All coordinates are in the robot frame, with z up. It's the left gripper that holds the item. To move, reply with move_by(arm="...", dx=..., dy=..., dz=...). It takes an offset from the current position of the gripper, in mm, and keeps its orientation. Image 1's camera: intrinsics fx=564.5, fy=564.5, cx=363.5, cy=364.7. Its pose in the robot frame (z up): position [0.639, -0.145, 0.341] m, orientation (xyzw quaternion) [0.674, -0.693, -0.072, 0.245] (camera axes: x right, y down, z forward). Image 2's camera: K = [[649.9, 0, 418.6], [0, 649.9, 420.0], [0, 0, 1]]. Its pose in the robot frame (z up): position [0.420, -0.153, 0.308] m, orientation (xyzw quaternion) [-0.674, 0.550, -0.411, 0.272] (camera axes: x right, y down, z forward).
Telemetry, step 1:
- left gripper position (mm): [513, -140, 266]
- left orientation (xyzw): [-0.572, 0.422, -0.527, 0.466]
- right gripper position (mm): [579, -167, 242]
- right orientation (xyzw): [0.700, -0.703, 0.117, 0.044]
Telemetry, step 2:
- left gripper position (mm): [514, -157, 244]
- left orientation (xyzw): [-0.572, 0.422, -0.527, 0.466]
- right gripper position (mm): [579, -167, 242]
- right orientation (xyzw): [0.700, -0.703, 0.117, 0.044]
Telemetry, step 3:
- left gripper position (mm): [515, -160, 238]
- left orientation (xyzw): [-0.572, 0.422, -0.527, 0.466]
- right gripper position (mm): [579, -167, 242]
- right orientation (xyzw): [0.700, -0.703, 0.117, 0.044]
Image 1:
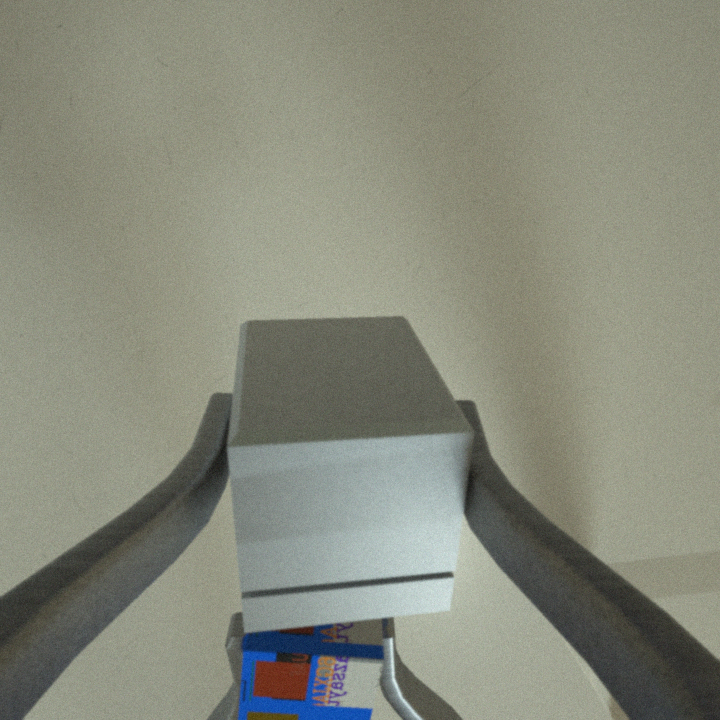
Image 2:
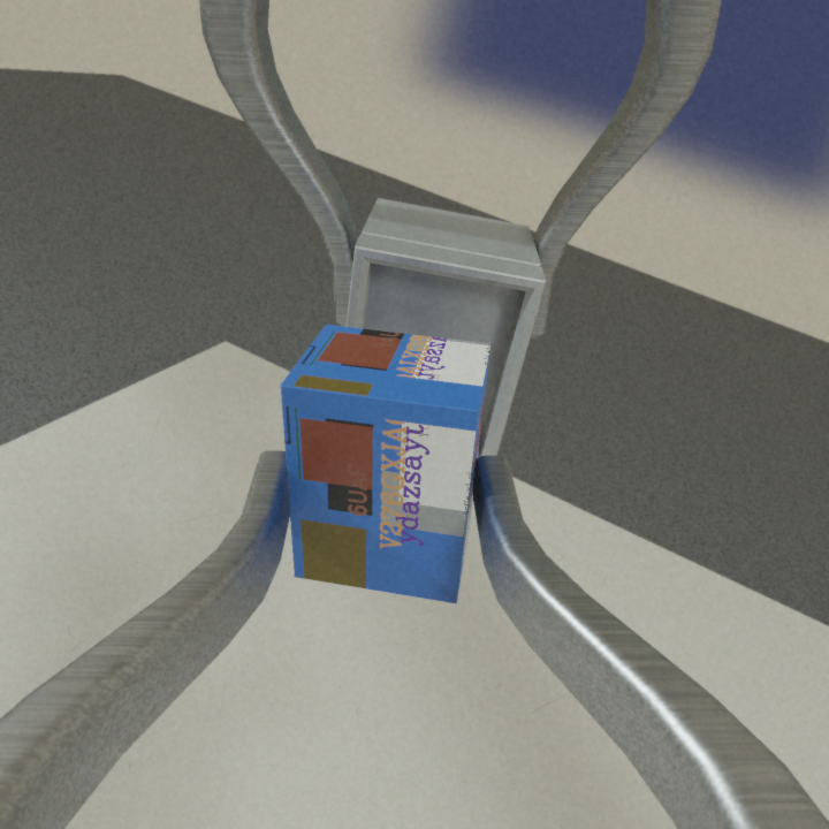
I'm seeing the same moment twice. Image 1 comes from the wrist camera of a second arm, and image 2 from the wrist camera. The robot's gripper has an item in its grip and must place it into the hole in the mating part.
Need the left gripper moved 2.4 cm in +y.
move_by(arm="left", dx=0, dy=24, dz=0)
